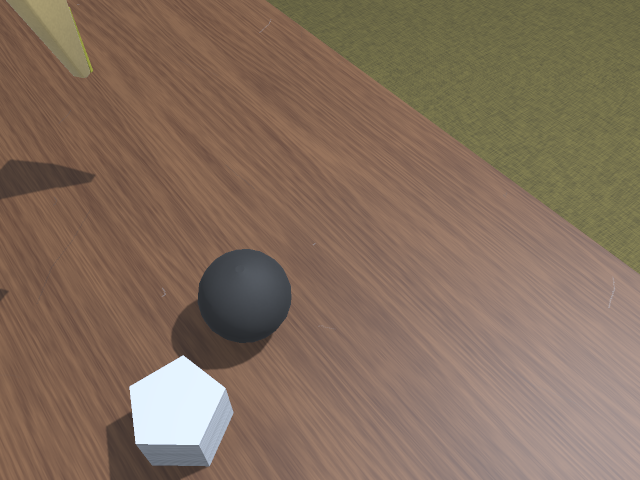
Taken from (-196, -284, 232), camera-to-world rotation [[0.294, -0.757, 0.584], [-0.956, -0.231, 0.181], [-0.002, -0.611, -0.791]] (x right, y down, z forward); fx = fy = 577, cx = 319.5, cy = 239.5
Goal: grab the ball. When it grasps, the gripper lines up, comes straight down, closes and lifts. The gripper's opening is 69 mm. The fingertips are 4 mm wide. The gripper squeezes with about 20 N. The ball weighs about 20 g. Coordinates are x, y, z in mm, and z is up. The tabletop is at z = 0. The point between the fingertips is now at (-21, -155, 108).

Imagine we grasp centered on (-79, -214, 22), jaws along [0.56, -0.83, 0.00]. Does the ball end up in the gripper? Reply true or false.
true
